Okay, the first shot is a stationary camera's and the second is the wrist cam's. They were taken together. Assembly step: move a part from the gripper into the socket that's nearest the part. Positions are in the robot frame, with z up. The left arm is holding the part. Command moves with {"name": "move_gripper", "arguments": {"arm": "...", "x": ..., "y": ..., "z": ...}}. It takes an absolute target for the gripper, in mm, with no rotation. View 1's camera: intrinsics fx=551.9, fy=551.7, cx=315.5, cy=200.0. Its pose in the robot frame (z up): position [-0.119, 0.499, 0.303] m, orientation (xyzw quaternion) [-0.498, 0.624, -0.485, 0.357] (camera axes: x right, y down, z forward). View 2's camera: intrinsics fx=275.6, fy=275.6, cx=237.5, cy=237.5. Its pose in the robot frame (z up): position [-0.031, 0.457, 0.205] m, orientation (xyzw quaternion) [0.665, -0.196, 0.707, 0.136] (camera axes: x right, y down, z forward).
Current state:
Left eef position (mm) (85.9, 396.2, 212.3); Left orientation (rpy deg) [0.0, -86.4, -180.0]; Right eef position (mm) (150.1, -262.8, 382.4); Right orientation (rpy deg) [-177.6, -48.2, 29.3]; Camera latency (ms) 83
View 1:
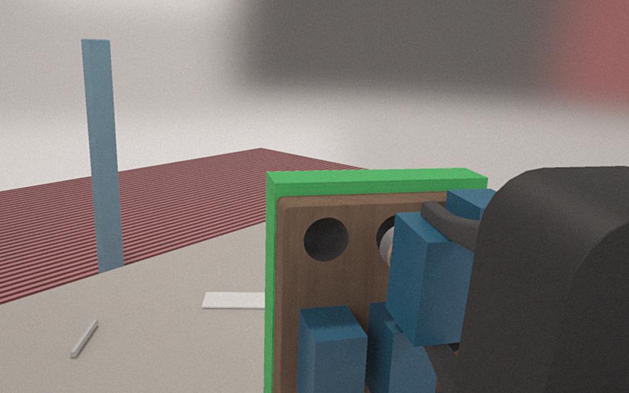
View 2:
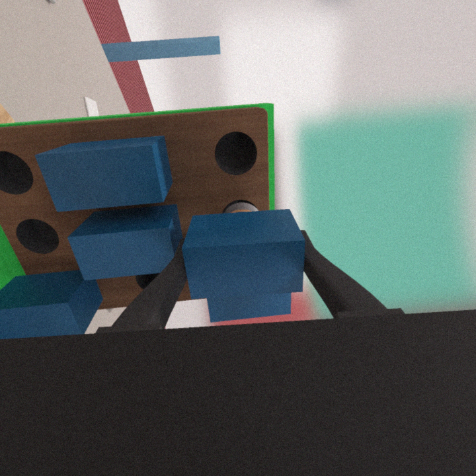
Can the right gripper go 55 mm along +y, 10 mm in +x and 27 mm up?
{"name": "move_gripper", "arguments": {"arm": "right", "x": 160.1, "y": -207.8, "z": 409.4}}
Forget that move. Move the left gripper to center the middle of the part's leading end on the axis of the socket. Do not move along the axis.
{"name": "move_gripper", "arguments": {"arm": "left", "x": 85.9, "y": 393.3, "z": 212.4}}
